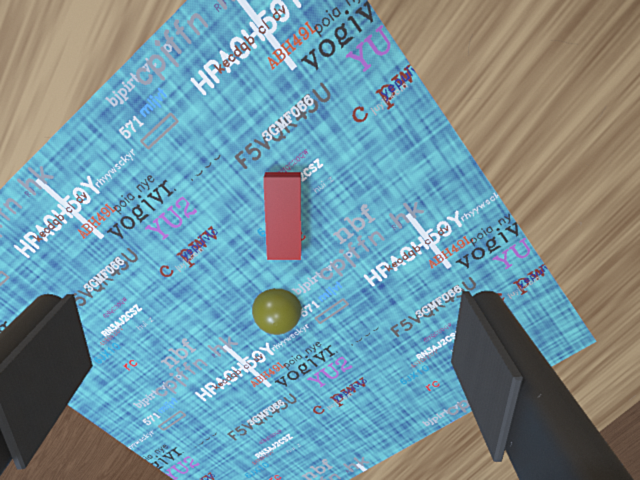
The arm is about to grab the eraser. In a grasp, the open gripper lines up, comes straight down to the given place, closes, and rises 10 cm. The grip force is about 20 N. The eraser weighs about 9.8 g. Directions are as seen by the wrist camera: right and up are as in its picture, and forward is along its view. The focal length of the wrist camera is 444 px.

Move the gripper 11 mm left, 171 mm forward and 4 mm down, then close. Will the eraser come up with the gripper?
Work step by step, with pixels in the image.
Open fingertips: [210, 281] and [356, 280]
Their height above the table: 8 mm
Way in: clear.
Between the pads: nothing. They close 6 mm to the side of it.
Answer: No
